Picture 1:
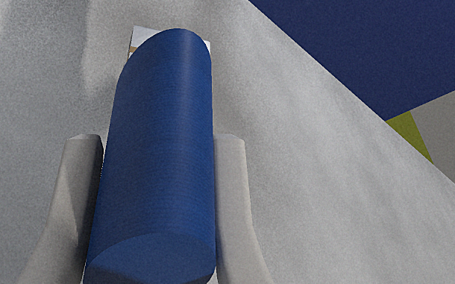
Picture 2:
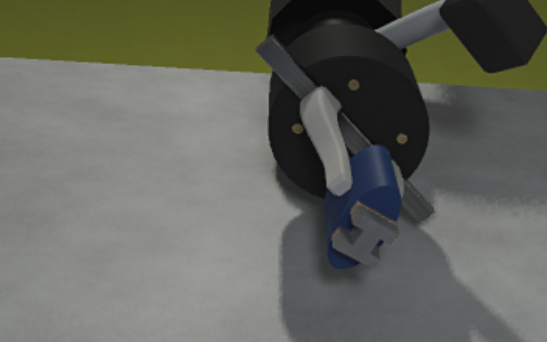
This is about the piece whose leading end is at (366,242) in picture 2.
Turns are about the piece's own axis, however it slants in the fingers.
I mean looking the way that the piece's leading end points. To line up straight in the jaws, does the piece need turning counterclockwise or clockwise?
Counterclockwise

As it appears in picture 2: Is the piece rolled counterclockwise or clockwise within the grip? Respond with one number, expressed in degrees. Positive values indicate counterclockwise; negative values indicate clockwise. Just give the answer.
16

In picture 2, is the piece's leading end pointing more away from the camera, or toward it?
Toward
